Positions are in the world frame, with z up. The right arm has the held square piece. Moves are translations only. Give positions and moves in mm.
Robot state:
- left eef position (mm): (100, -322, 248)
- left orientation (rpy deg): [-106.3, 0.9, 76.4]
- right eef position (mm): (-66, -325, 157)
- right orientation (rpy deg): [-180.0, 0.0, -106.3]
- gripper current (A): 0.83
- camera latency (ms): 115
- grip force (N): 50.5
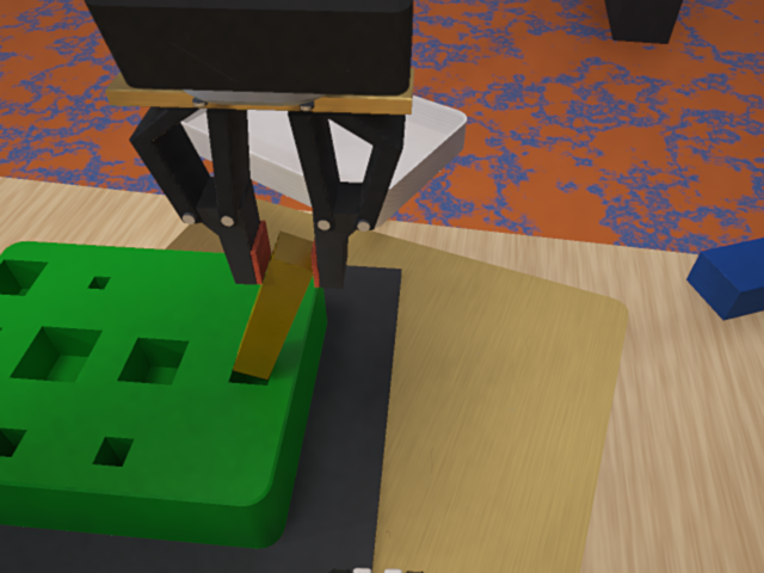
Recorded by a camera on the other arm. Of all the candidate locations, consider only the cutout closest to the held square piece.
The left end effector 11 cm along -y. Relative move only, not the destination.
(0, -110, 0)
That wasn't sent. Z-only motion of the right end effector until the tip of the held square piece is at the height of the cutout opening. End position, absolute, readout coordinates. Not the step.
(-66, -325, 152)
